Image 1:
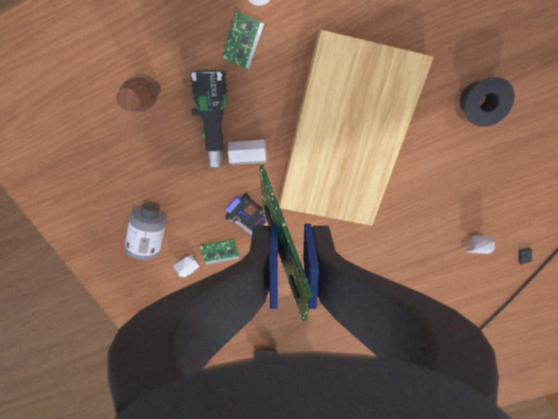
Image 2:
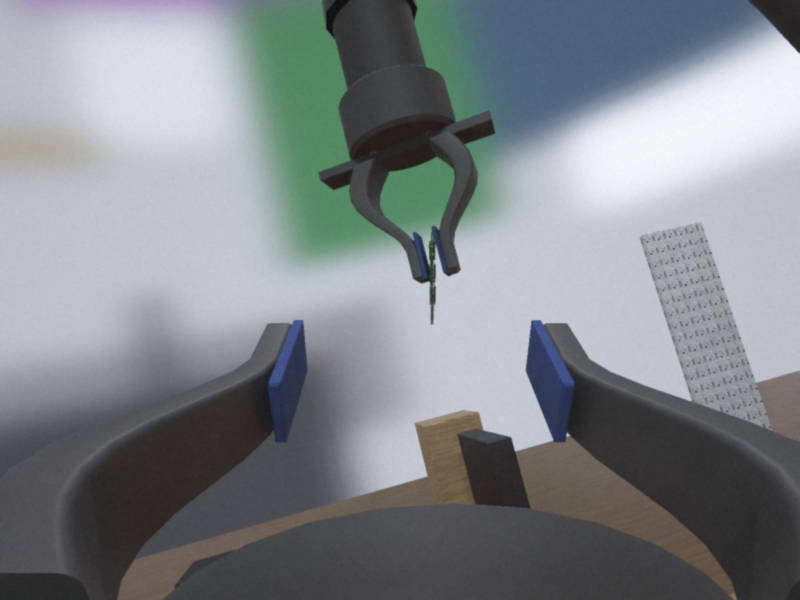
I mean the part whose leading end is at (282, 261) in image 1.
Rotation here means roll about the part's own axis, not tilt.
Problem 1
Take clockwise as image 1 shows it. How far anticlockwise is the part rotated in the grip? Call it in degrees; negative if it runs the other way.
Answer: 18
